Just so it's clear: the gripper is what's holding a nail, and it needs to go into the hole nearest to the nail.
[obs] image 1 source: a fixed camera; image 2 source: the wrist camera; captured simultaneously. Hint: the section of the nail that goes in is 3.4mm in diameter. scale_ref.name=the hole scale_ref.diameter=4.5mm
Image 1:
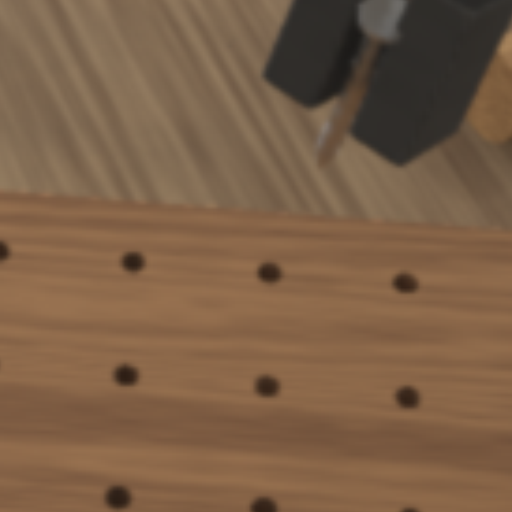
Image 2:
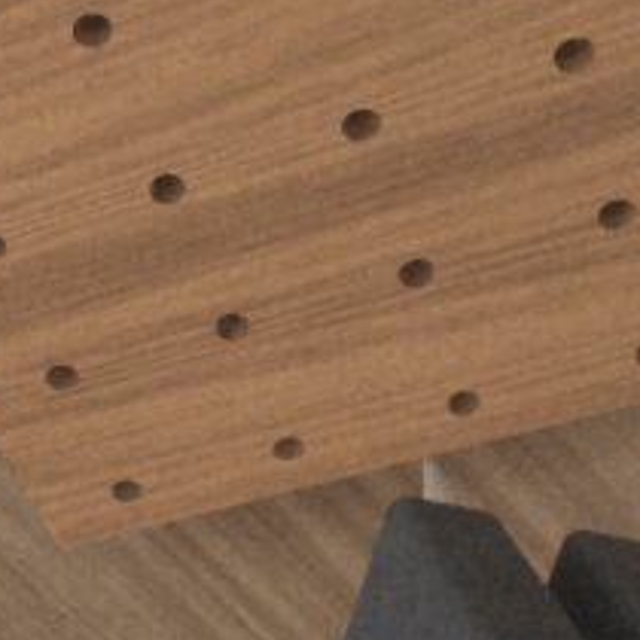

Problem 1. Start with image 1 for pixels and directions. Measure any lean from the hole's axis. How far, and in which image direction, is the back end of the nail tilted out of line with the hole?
7° to the right

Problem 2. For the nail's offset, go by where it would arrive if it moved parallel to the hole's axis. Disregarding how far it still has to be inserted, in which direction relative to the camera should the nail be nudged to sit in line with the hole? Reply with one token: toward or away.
toward

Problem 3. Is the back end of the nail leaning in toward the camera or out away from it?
toward

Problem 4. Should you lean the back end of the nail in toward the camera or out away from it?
away

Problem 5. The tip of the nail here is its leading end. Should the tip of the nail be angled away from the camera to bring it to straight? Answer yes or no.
no
